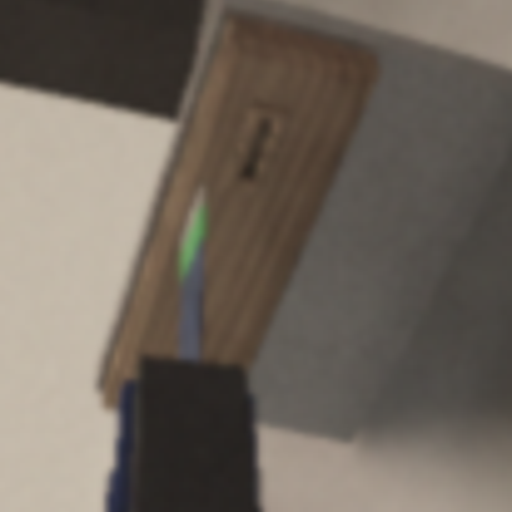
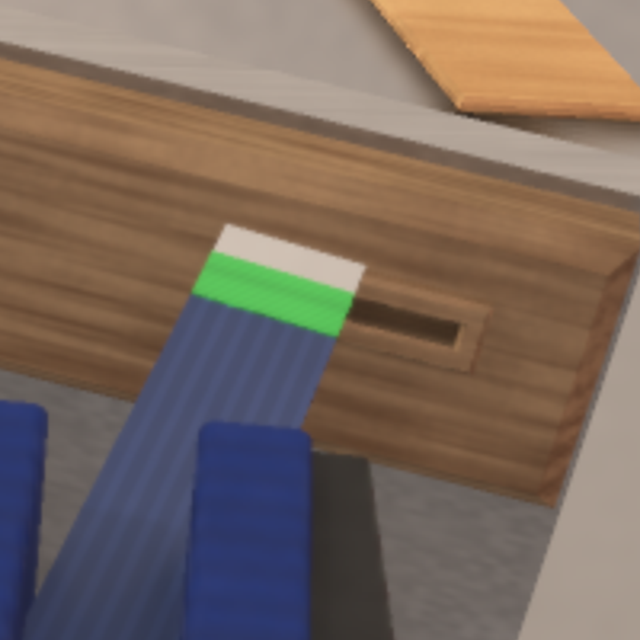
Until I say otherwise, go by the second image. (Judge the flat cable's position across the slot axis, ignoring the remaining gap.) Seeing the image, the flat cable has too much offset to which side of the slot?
The left

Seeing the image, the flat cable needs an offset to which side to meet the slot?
The right

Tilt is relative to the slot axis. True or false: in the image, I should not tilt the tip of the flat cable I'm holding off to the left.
False

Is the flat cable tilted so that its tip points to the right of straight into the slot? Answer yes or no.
yes

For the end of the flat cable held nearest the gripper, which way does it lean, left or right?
left

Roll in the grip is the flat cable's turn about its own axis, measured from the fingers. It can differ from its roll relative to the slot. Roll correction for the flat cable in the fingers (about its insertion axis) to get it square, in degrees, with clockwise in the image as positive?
-8°

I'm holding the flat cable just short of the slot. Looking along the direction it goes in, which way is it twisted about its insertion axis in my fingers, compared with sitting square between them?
Clockwise

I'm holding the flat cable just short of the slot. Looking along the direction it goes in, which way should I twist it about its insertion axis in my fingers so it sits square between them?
Counterclockwise

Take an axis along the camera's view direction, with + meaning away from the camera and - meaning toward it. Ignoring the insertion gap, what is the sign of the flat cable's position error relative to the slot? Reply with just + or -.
-

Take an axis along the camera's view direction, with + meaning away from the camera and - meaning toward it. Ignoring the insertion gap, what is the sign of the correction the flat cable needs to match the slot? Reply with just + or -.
+
